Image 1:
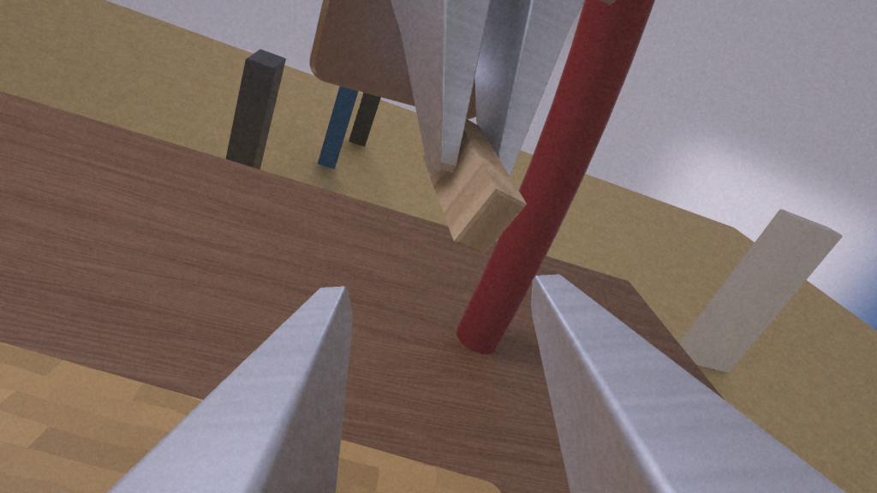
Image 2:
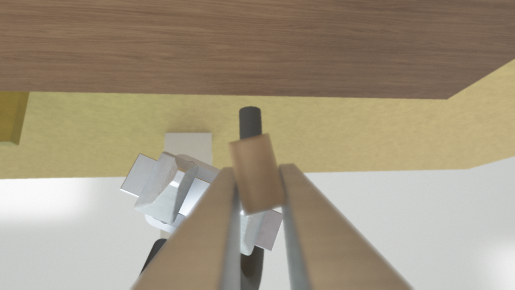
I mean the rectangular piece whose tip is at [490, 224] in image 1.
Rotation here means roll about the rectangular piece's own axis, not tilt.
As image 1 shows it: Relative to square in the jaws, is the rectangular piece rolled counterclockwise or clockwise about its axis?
Clockwise
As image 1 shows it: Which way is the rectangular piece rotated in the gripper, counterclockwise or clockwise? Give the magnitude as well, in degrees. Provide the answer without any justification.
11 degrees clockwise
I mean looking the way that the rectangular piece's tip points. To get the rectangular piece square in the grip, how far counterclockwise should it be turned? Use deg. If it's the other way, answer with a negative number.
-11
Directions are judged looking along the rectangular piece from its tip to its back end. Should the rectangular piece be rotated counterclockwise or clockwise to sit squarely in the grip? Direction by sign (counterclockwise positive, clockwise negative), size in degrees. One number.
11
